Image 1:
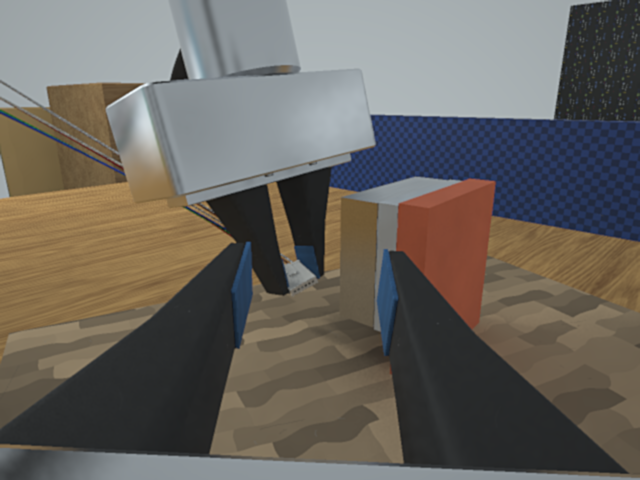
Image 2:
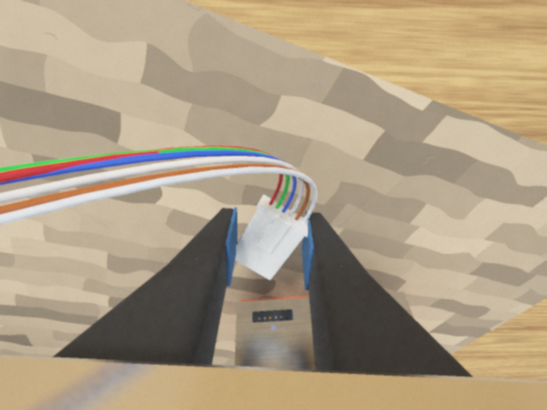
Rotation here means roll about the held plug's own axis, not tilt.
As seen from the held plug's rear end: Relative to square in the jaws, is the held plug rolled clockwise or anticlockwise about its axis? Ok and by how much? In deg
clockwise, 16°
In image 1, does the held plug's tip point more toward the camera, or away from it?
toward
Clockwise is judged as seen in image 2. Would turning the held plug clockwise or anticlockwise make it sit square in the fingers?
anticlockwise
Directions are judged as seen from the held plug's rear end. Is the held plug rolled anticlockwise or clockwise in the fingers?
clockwise
